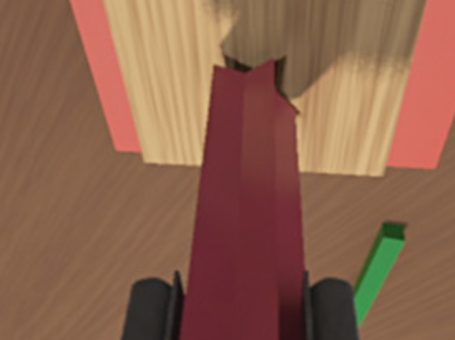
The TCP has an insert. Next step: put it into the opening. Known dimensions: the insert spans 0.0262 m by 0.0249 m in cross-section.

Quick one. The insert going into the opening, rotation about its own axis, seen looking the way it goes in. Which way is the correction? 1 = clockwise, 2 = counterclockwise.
1
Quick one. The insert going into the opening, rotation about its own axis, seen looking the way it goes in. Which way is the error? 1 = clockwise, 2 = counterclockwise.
2
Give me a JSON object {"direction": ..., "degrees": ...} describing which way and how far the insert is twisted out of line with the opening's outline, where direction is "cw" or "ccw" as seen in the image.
{"direction": "ccw", "degrees": 5.9}
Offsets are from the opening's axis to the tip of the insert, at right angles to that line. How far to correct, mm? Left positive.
-1.5 mm
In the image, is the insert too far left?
Yes
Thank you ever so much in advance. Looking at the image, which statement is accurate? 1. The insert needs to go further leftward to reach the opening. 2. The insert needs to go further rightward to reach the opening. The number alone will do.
2
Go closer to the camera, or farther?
Farther.
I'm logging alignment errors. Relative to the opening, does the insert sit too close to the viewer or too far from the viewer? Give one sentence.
It sits too close to the viewer.
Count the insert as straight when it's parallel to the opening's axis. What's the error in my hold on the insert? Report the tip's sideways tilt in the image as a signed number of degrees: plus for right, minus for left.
-5.1°
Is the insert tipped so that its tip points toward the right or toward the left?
Its tip points toward the left.
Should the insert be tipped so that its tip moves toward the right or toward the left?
Its tip should move toward the right.
